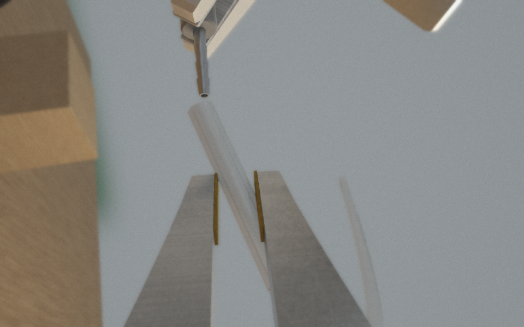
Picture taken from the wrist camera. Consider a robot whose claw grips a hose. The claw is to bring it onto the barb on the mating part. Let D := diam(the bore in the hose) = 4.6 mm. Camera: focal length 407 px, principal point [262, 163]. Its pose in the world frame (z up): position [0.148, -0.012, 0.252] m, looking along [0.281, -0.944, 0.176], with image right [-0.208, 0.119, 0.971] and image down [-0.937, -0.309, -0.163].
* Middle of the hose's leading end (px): [200, 107]
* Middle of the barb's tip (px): [204, 95]
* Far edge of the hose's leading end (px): [200, 113]
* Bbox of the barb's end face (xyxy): [199, 93, 209, 98]
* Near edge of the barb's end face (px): [204, 93]
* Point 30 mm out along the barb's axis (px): [212, 190]
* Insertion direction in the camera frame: [-0.11, -0.95, 0.30]
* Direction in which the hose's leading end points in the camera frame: [-0.42, -0.87, 0.25]
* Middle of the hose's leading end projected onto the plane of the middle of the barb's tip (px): [198, 90]
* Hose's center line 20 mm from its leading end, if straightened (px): [205, 172]
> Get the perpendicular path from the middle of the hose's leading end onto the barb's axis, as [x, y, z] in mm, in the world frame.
[-0.2, -3.5, 1.6]
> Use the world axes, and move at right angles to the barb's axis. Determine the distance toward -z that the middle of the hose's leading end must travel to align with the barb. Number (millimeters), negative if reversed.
-1.6
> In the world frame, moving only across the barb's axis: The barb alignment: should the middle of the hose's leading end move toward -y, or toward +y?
-y
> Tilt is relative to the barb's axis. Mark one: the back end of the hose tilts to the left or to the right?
right
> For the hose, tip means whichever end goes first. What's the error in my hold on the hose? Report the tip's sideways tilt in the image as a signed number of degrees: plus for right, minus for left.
-18°
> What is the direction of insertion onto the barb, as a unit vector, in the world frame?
[1.00, 0.00, 0.10]
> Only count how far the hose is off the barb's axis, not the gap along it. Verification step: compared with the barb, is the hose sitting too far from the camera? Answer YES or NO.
NO
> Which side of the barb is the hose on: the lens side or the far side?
the lens side
